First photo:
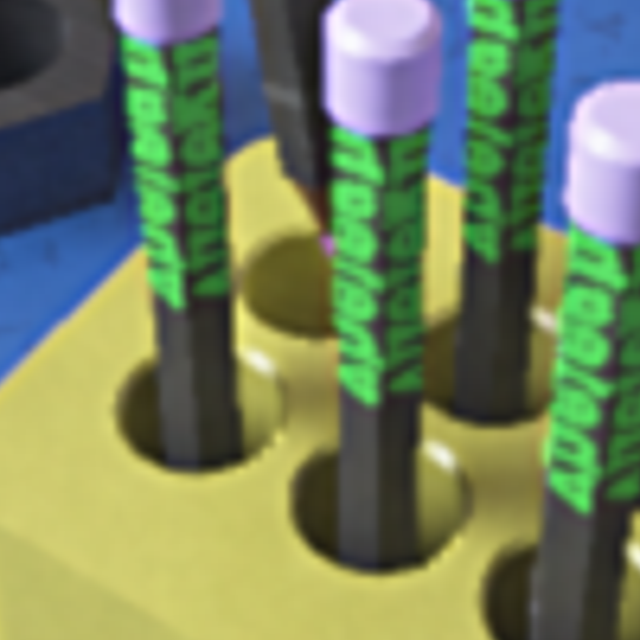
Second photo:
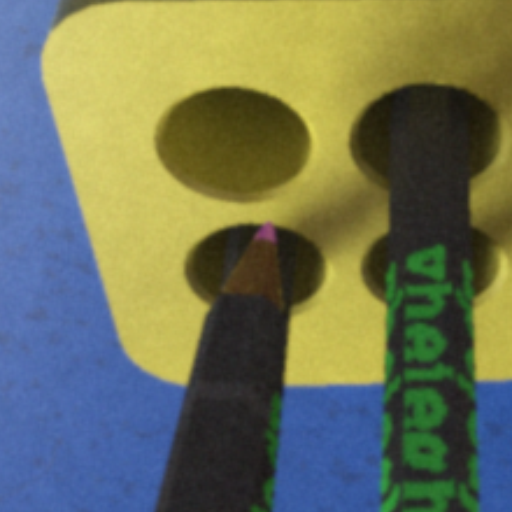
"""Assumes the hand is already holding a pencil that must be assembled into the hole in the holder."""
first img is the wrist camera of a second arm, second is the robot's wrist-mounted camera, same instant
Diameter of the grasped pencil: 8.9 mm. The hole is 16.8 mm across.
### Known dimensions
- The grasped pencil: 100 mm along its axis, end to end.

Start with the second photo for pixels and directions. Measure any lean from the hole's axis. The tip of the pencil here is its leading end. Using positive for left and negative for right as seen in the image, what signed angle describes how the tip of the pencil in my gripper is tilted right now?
-5.0°
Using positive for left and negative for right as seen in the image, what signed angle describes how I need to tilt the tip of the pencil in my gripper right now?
5.0°
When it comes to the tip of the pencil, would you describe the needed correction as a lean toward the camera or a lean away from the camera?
Away
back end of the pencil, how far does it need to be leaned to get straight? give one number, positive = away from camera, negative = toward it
-3.9°
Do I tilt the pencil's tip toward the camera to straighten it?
No.
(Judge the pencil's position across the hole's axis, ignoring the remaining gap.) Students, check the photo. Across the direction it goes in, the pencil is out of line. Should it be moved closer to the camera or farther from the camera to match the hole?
Closer
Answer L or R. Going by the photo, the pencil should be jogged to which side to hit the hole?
L
